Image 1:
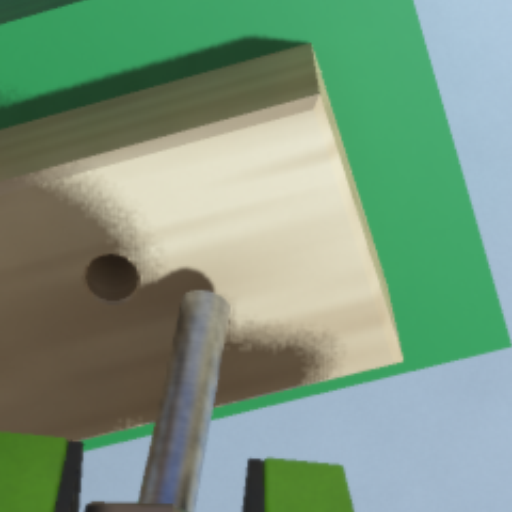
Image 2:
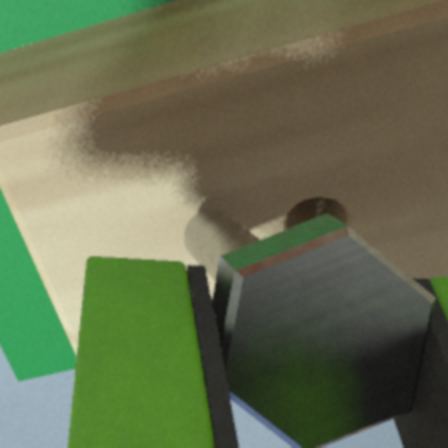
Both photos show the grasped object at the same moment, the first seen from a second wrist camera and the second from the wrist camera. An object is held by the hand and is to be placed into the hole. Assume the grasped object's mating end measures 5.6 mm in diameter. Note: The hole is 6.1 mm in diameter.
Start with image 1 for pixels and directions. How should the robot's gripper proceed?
Swing the object's rear end 6° to the right and 25° toward the viewer, pivoting on its tip. Shift the object 11.0 mm to the left. Then push it straight in.
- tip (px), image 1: [205, 304]
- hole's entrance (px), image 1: [111, 279]
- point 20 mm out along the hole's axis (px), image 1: [87, 400]
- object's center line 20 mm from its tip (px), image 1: [170, 488]
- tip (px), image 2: [211, 236]
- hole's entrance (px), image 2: [317, 223]
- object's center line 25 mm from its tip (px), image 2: [305, 323]
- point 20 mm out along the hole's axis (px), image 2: [366, 370]
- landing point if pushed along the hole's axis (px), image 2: [207, 216]
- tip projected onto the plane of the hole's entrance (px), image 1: [206, 288]
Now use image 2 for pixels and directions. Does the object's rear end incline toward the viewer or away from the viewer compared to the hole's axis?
toward
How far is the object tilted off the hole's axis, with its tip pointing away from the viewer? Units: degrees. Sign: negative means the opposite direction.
21
